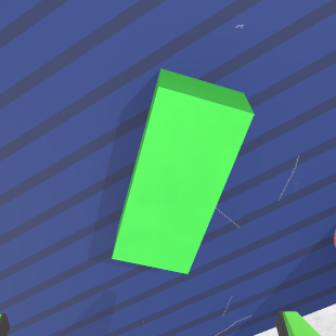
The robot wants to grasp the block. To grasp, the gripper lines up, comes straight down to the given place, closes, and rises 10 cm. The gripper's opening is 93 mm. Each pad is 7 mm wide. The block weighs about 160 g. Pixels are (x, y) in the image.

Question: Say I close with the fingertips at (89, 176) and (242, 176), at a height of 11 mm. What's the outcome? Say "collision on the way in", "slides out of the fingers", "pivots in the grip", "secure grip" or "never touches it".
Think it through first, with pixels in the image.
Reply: Way in: clear.
The fingers overlap it by 22 mm from their tips.
Width at the pads: 51 mm
Once gripped, the pads press on it about 15° from head-on.
Weight: about 160 g
Center of mass: (175, 179), 2 mm horizontally from the middle of where it's gripped
The pads can hold that.
Answer: secure grip
